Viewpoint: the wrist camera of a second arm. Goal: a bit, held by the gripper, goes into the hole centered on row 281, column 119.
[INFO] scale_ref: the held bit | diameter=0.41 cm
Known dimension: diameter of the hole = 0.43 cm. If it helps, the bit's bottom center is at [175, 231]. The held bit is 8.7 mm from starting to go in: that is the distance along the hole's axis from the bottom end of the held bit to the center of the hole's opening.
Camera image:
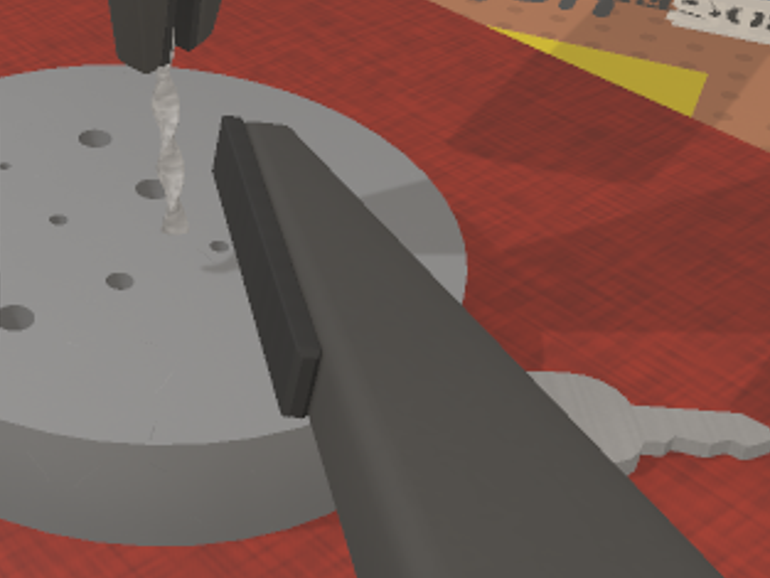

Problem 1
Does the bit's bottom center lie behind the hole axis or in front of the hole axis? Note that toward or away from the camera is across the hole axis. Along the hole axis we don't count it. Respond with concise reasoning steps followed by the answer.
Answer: Bottom at [175, 231], hole at [119, 281]
Gap along the axis ≈ 8.7 mm
Pushed straight in, it lands at [172, 277]
Its miss has a component of 7.1 px away from the viewer
Scale that way ≈ 3.99 px/mm
Offset = 7.1 / 3.99 = 1.8 mm
=> behind
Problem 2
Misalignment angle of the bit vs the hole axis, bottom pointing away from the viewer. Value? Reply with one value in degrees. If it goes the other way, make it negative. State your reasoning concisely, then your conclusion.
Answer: If it were straight, the bit would be seen about 54° from end-on
It's seen about 61° from end-on
Its top leans 61 - 54 = 7° away from the viewer, so its bottom points toward the viewer
=> -7
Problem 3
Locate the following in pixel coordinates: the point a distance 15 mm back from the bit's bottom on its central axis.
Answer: [168, 142]
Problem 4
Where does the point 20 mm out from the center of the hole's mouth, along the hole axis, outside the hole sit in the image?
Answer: [123, 172]
